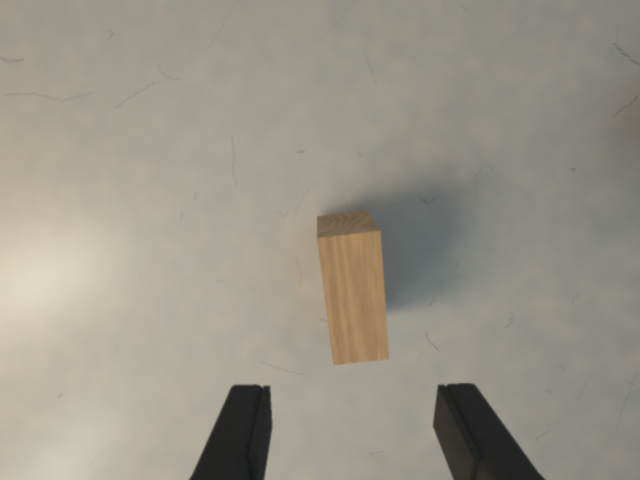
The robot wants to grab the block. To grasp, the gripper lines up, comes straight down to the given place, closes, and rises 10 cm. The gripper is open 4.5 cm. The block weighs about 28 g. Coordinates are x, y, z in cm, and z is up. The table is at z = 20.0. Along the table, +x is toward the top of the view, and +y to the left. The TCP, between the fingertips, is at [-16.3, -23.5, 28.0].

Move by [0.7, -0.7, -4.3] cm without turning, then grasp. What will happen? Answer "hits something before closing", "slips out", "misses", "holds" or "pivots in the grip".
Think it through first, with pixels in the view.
Open fingertips: [303, 306] and [419, 305]
Their height above the table: 3.8 cm
Way in: clear.
Between the pads: nothing. They close 0.3 cm short of it.
Answer: misses
